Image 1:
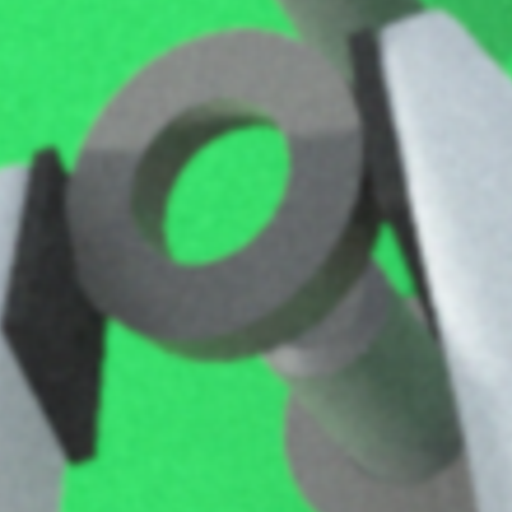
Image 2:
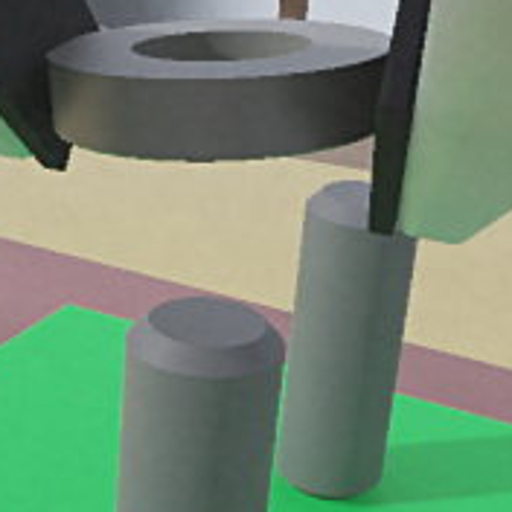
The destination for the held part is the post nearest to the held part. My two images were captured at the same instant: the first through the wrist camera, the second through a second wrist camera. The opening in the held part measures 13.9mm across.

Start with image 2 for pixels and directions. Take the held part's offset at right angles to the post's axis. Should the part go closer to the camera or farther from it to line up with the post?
Closer
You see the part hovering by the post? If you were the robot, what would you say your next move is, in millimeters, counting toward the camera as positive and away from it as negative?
+0.7 mm
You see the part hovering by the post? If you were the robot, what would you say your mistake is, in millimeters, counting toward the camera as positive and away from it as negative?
-0.7 mm
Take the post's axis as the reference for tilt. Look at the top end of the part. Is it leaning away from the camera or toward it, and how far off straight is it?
Away from the camera, 2 degrees
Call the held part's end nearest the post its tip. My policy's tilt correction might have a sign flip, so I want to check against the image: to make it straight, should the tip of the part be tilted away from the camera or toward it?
The tip should be tilted away from the camera.
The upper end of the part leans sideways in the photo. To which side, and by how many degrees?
Left, 8°
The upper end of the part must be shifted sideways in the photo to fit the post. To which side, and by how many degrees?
Right, 8°
